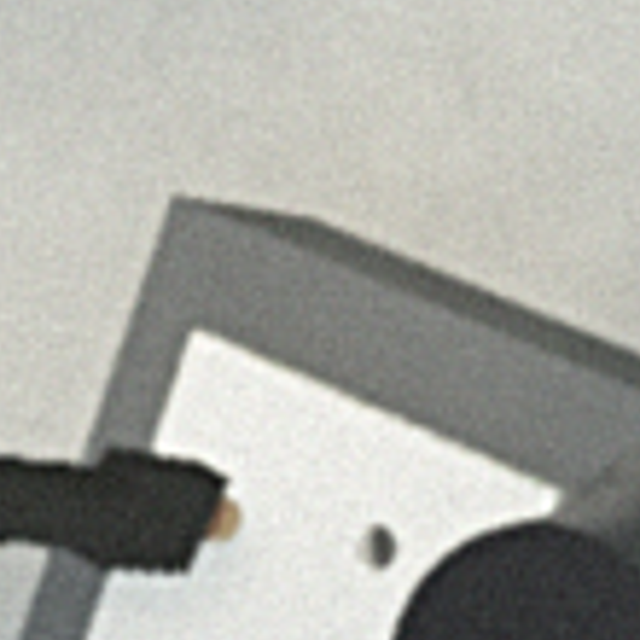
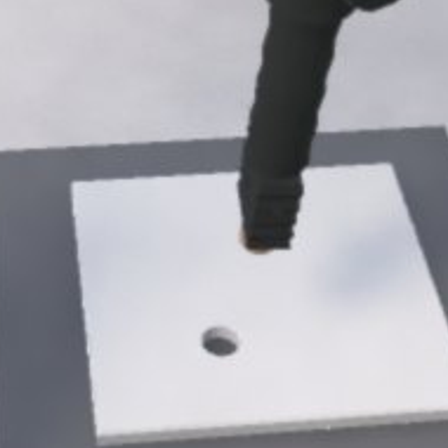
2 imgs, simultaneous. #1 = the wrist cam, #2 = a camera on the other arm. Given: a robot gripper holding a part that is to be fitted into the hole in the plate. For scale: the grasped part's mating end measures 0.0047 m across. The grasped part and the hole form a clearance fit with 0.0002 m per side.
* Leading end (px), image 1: (223, 519)
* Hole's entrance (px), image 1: (375, 547)
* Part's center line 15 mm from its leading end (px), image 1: (107, 508)
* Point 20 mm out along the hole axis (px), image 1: (249, 561)
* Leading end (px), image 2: (258, 240)
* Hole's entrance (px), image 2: (220, 340)
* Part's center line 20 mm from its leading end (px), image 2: (281, 127)
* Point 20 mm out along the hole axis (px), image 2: (230, 234)
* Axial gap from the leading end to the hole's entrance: 22.3 mm
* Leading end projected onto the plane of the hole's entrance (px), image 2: (245, 359)
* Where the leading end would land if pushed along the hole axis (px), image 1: (365, 508)

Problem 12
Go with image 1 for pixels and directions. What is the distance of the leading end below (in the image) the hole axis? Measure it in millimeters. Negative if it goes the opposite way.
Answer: -4.2

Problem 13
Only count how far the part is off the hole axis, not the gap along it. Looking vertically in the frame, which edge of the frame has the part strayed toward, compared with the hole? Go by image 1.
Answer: The top edge

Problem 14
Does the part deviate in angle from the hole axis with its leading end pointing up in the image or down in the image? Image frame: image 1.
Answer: Down

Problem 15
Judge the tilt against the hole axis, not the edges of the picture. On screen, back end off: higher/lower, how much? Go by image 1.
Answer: Higher, 6.3°

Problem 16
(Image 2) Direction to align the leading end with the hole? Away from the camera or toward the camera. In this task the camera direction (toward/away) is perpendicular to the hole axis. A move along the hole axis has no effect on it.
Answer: Away

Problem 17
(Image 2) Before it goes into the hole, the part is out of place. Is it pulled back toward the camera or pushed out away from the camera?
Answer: Pulled back
